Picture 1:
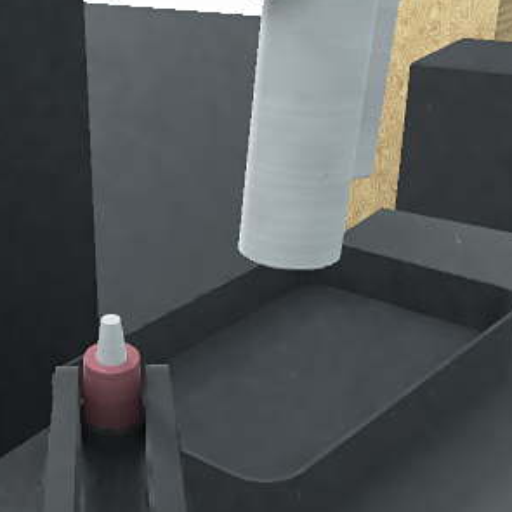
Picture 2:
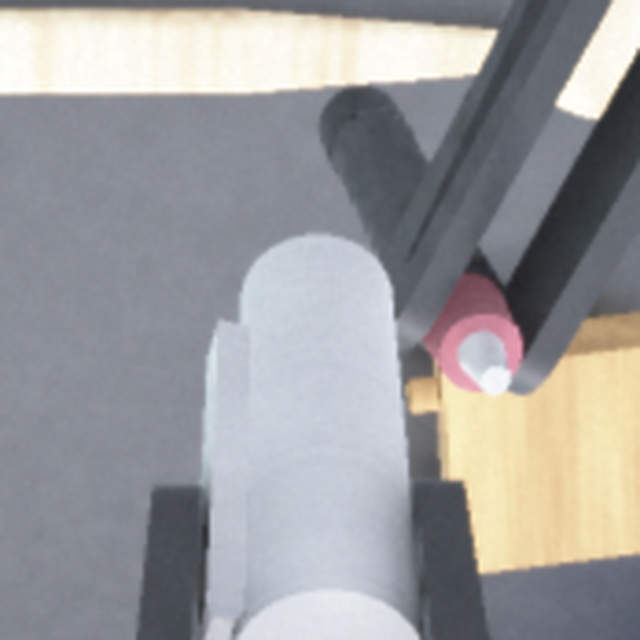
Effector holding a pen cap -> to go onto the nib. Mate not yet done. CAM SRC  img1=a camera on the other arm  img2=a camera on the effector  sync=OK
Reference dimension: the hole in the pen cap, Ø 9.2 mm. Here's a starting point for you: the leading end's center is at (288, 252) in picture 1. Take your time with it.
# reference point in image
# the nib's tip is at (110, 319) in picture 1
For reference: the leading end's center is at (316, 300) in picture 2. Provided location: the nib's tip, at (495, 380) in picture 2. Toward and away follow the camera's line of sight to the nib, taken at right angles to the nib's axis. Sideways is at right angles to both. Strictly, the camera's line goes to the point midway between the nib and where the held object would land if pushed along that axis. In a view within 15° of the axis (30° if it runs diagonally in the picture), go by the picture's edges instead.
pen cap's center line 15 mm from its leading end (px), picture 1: (303, 131)
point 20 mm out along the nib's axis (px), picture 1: (108, 185)
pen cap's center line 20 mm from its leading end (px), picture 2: (320, 433)
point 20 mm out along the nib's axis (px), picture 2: (548, 479)
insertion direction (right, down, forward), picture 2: [-0.05, -0.44, 0.90]
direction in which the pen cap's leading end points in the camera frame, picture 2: [0.07, -0.55, 0.83]
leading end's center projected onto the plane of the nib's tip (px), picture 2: (296, 248)
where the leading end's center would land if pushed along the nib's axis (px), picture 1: (280, 334)

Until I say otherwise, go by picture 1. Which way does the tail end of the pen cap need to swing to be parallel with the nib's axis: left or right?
left

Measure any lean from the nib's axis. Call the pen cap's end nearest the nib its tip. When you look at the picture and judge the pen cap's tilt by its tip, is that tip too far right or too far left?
The tip is too far left.

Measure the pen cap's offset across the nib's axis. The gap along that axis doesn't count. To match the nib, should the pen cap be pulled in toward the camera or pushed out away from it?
Pushed out

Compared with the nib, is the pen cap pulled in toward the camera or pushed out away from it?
Pulled in

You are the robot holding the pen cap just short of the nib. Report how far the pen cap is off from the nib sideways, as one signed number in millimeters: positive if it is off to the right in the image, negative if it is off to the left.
+22.3 mm

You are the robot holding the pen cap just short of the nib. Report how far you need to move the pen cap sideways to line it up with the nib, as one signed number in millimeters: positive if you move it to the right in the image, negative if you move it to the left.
-22.3 mm

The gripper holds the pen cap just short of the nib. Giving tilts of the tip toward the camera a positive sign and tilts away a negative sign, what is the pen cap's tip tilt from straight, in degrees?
+10°
